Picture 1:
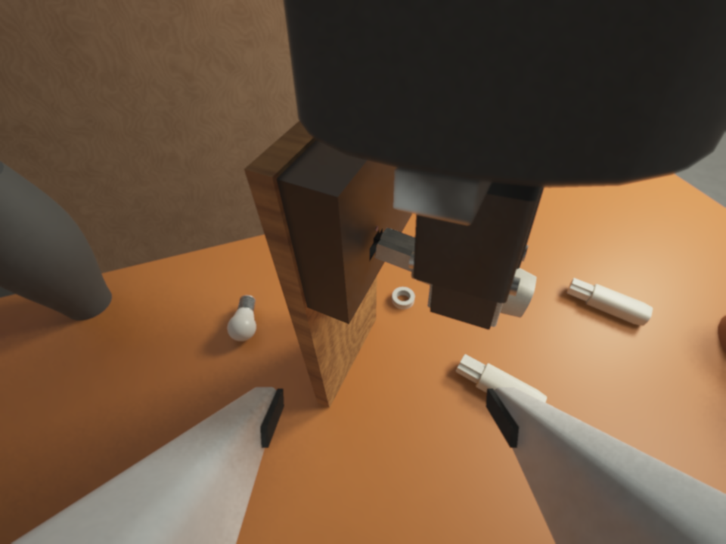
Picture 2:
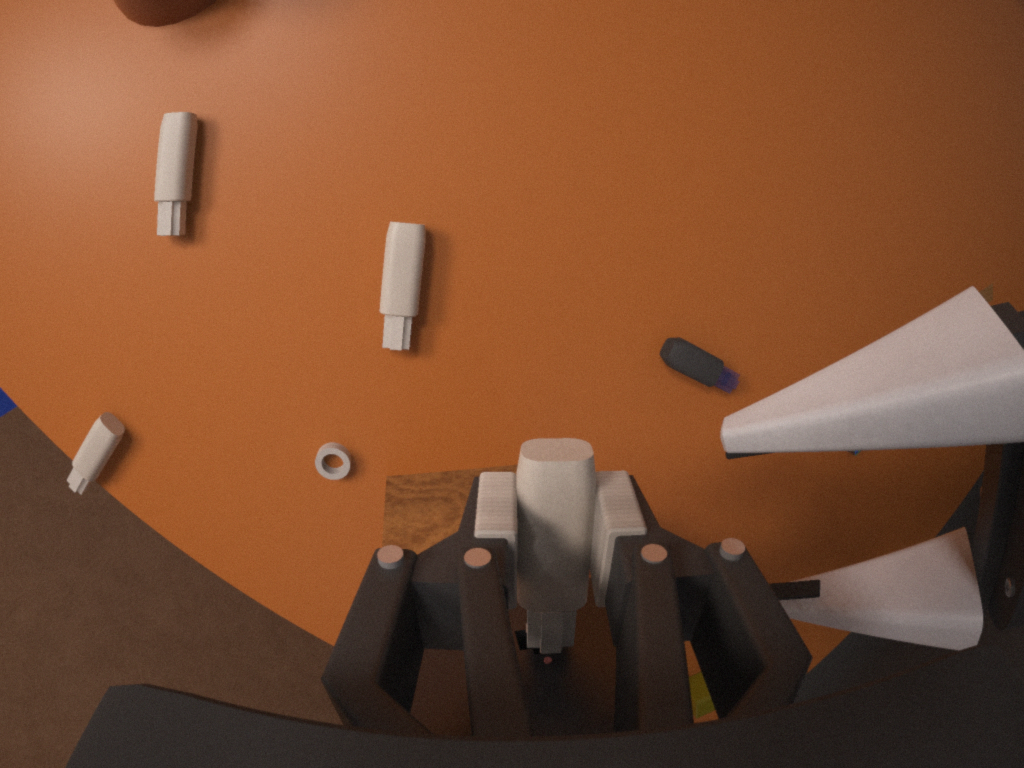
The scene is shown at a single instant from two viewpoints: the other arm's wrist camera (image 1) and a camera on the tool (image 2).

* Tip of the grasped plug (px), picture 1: [381, 242]
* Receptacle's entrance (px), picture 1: [376, 244]
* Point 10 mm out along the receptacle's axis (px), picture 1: [400, 252]
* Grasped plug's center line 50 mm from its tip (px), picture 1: [516, 292]
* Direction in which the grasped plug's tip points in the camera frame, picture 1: [-0.90, -0.36, 0.26]
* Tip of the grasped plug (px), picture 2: [549, 638]
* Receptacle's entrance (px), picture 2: [540, 637]
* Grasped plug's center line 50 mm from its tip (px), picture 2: [556, 466]
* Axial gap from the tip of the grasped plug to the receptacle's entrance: 3 mm
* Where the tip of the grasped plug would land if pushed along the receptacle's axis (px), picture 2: [549, 646]
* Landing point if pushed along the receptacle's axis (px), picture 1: [374, 240]
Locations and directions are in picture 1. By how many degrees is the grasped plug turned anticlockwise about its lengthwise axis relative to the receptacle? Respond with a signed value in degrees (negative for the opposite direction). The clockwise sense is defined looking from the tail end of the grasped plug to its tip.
-11
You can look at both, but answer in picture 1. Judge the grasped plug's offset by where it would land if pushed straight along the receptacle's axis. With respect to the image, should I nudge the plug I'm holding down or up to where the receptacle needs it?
down
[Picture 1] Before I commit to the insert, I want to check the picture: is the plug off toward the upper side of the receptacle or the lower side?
It's off toward the upper side in the picture.
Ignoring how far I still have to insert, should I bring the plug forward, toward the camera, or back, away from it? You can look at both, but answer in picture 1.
I should bring it back.
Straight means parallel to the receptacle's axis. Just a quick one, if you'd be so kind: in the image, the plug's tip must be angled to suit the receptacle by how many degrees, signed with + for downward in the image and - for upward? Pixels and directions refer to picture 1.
+2°
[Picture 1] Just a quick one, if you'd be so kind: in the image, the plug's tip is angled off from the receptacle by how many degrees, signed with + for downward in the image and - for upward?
-2°
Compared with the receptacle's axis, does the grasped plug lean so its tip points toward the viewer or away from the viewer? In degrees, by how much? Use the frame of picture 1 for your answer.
Toward, 1°
